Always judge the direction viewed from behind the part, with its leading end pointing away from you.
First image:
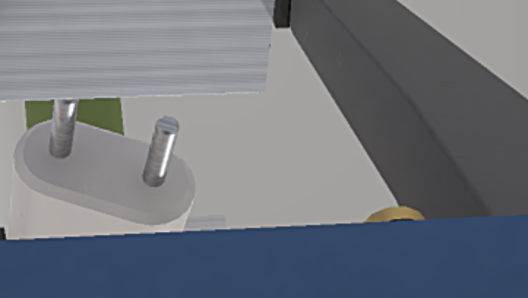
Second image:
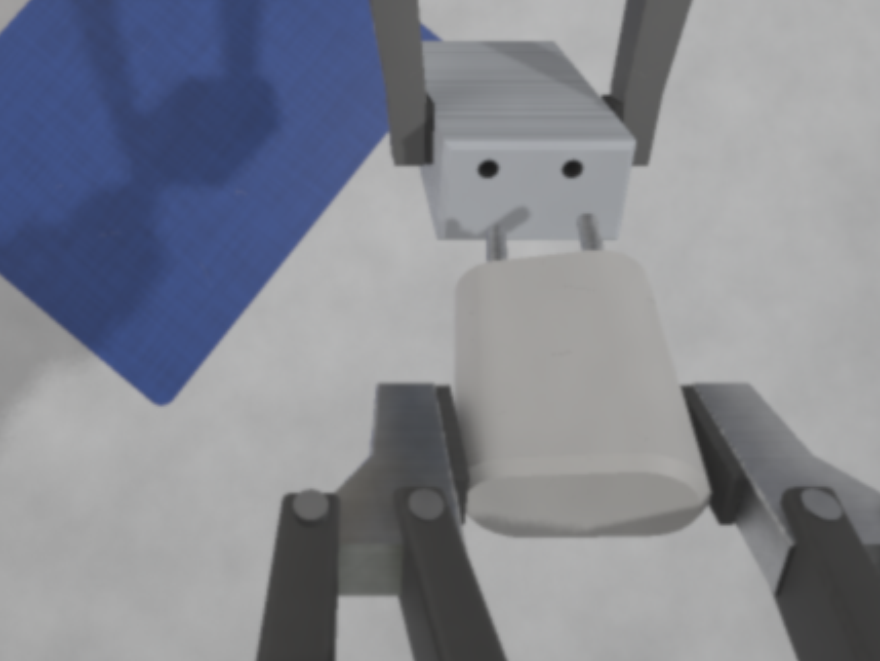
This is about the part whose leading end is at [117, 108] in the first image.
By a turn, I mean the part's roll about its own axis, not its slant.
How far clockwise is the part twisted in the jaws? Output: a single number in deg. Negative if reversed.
-17
